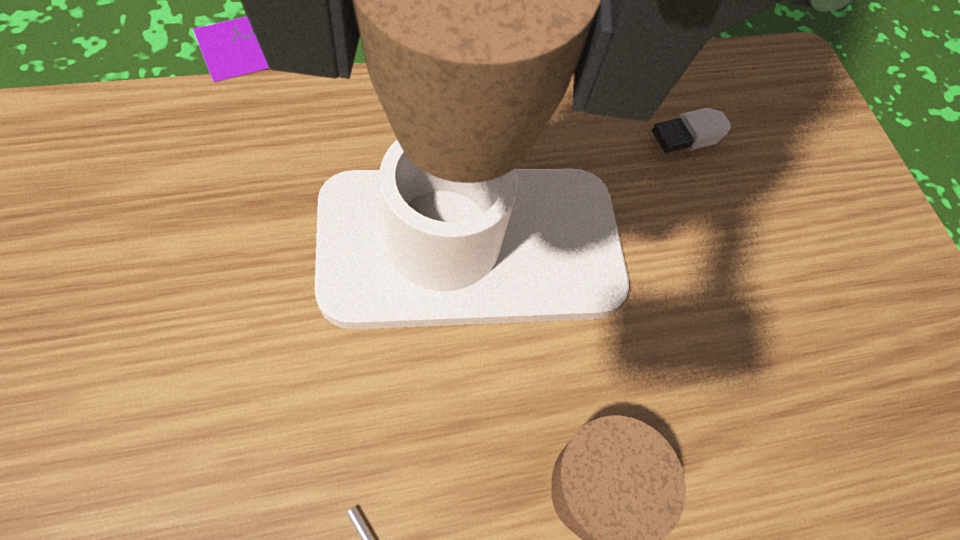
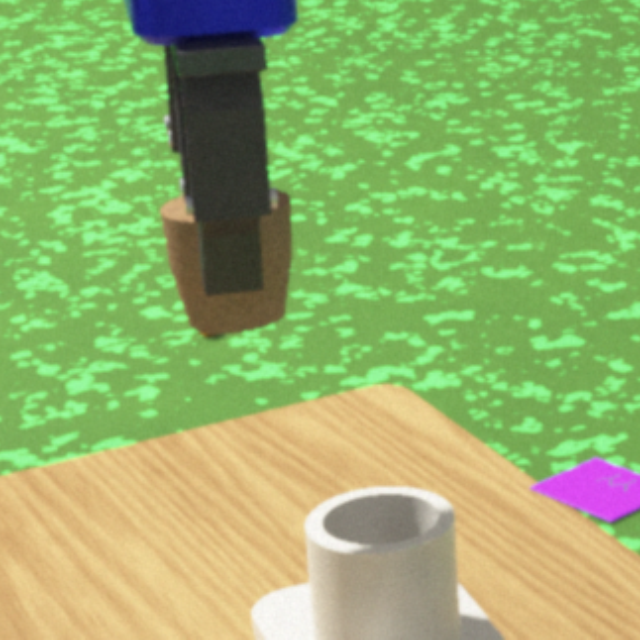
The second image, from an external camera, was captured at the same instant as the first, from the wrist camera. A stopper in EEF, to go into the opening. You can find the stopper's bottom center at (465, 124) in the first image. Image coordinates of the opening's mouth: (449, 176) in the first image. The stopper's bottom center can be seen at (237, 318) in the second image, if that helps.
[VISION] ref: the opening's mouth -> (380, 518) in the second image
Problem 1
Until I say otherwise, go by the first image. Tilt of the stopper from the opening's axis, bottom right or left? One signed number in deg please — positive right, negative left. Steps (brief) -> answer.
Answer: Bottom at (465, 124)
20 mm back along its center line: (472, 32)
If it were straight, that would be at (478, 31)
The difference has a component of 5.9 px left
At about 7.04 px/mm, that's 5.9 / 7.04 = 0.8 mm
Its top leans asin(0.8 / 20) = 2° that way, so its bottom points right
Answer: 2
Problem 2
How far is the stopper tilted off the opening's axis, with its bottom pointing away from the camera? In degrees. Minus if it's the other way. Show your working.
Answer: If it were straight, the stopper would be seen about 41° from end-on
It's seen about 40° from end-on
Its top leans 41 - 40 = 1° toward the camera, so its bottom points away from the camera
Answer: 1
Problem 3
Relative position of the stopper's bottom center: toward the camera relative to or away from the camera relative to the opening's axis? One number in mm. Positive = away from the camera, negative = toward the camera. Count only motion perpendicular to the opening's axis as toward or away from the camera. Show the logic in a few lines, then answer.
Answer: The first image: bottom at (465, 124), opening at (449, 176)
The second image: bottom at (237, 318), opening at (380, 518)
Let g be the gap along the axis, d the offset away from the first image's camera, and s the offset to the right in the first image
s ≈ 2.2 mm
In the first image it looks 9.0 mm out along the axis: 0.59 g + 0.81 d - 0.01 s = 9.0
In the second image it looks 52.8 mm out along the axis: 0.9 g + 0.06 d - 0.43 s = 52.8
Solving: g = 62.0 mm, d = -34.0 mm
Answer: -34.0
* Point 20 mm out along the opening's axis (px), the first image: (454, 130)
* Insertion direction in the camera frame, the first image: [-0.11, 0.45, 0.88]
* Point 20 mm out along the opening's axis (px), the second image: (376, 449)
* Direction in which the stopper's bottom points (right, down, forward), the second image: [0.05, 0.97, 0.22]
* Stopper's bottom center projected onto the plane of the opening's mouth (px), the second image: (253, 539)
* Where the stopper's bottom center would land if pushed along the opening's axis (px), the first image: (444, 281)
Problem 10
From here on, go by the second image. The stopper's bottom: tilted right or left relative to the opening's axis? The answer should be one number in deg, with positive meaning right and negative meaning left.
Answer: 1
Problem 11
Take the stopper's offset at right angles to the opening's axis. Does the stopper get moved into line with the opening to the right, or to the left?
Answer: right
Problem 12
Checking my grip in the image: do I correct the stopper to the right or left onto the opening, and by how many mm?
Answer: Right, 33.3 mm
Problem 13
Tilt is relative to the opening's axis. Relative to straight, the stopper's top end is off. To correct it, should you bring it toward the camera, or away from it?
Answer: toward
